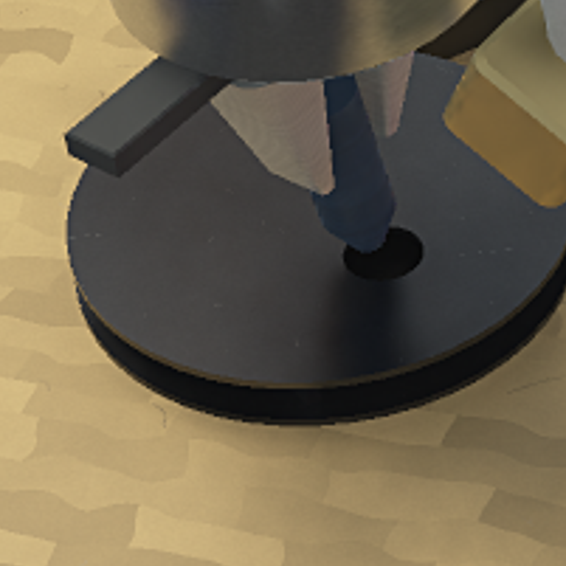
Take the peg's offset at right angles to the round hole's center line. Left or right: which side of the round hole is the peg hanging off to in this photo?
left
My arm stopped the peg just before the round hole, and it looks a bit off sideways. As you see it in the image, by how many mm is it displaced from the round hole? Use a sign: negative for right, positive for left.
+2.7 mm
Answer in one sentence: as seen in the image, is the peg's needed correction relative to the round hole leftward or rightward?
Its needed correction is rightward.
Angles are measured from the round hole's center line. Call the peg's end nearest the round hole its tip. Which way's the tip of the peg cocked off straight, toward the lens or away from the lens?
Away
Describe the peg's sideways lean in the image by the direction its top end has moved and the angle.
Left, 8.7°
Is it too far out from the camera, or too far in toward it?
Too far out from the camera, 2.6 mm.
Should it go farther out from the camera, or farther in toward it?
Farther in toward the camera, 2.6 mm.
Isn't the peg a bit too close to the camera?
No
